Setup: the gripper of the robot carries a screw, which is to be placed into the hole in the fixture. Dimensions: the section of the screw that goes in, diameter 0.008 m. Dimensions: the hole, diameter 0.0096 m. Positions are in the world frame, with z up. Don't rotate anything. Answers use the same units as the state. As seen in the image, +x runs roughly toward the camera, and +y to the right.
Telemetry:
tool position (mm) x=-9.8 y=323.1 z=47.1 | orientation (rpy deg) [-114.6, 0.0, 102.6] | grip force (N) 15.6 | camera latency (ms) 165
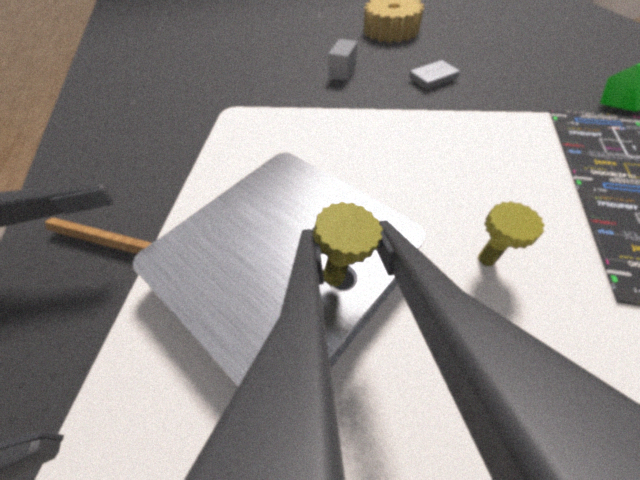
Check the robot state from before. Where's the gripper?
x=-9.8 y=323.1 z=47.1
